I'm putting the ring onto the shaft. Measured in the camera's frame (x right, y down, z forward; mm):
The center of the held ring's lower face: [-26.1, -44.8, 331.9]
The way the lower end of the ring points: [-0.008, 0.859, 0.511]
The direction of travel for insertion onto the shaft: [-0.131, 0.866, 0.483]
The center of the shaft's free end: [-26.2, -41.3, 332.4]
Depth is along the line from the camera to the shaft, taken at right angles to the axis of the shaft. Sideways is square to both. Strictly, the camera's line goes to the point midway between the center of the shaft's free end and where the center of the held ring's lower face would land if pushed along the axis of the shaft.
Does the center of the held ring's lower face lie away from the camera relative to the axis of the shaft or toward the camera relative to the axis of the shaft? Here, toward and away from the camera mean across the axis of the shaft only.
Away

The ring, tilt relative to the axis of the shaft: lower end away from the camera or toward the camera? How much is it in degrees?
Away, 1 deg

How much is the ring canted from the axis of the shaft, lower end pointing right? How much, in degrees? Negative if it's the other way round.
+7

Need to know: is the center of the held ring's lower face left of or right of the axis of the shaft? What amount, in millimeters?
0 mm
